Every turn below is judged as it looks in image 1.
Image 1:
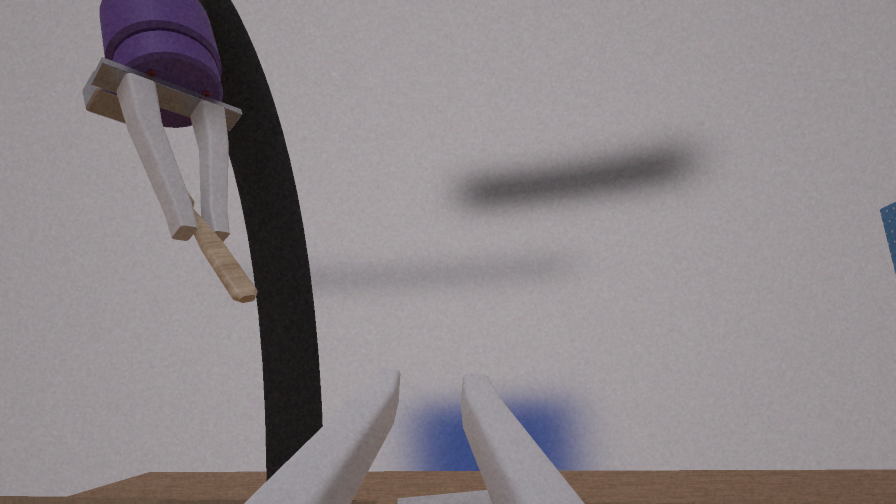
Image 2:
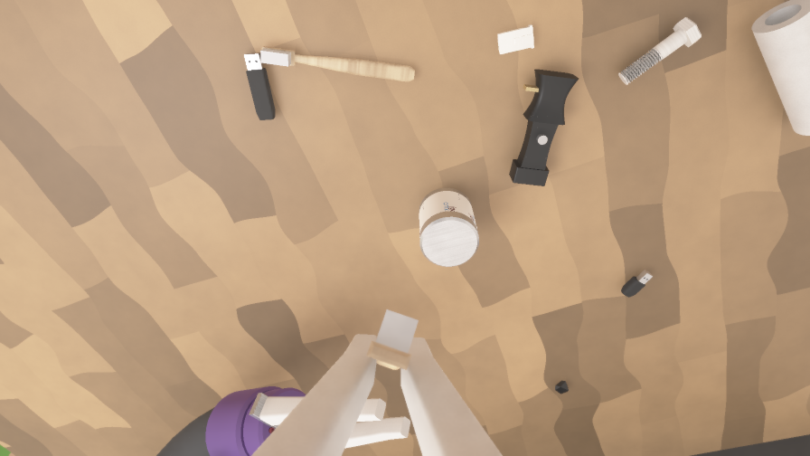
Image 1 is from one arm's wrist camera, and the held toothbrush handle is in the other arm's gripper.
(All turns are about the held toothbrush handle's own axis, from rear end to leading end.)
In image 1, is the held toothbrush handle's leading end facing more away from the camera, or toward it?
Toward

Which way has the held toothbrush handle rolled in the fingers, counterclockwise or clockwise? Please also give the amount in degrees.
Counterclockwise, 16°

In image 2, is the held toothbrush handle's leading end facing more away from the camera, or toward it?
Away
